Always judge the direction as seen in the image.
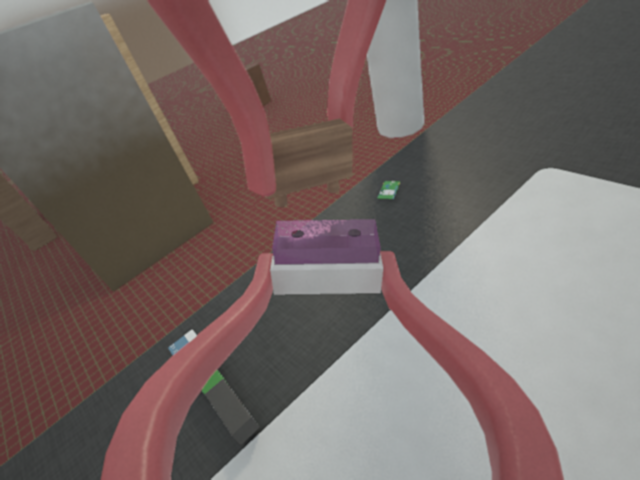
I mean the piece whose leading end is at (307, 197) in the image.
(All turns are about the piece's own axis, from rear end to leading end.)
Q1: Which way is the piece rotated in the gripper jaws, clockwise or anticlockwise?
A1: clockwise
